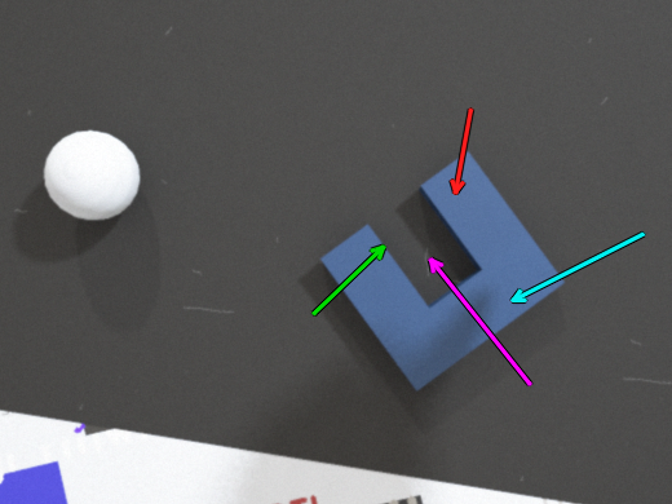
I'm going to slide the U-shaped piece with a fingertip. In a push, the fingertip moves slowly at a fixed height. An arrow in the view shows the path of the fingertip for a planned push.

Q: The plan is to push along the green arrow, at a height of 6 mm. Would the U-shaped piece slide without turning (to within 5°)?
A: No.
